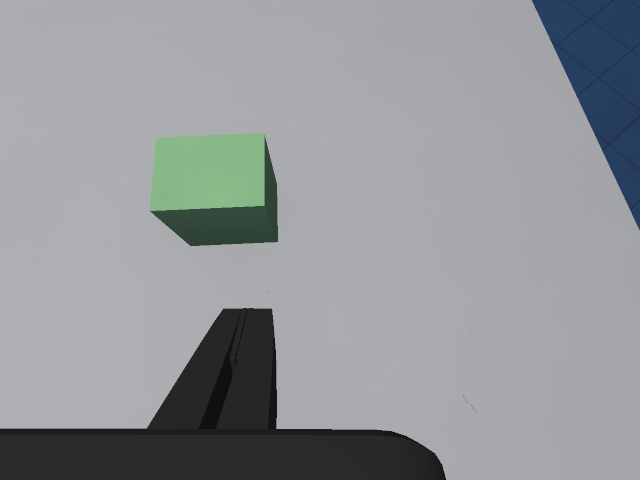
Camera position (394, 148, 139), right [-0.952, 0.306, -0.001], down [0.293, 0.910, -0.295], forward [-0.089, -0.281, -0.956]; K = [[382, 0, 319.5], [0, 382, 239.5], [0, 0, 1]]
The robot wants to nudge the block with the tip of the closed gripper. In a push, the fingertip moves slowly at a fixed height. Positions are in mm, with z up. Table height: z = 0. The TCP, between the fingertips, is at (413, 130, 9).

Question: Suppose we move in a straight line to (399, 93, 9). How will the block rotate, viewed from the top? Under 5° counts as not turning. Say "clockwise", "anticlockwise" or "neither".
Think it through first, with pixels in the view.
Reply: The push goes from (249, 320) to (263, 211).
In the view, it goes mostly up.
The center of mass is at (223, 195). Projected to the push's height, it's at (229, 205).
The push's line passes right of the center of mass.
Pushing up, right of the center of mass, turns it counterclockwise.
Answer: anticlockwise
